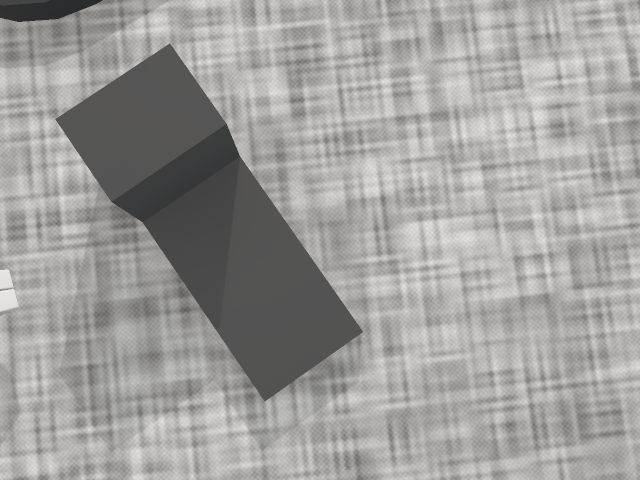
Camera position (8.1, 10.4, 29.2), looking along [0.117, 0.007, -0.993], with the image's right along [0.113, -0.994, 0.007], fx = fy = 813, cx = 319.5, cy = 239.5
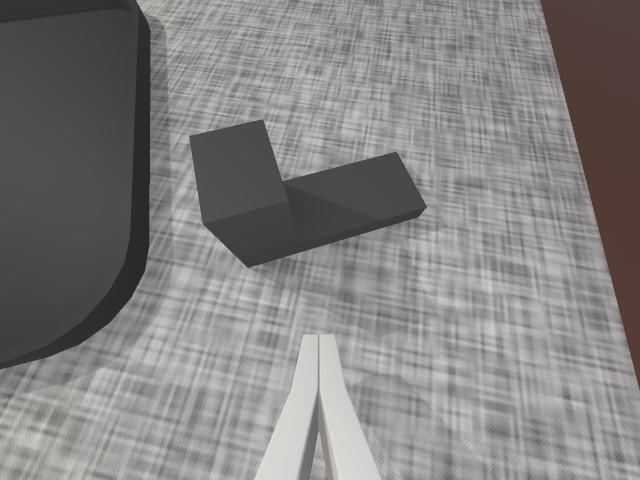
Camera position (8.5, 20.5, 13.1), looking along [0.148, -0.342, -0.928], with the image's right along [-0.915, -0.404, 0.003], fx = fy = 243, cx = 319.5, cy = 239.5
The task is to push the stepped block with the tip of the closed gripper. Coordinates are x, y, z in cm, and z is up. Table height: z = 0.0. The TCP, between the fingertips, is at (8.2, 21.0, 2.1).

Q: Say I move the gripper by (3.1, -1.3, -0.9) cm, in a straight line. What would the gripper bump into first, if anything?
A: Nothing
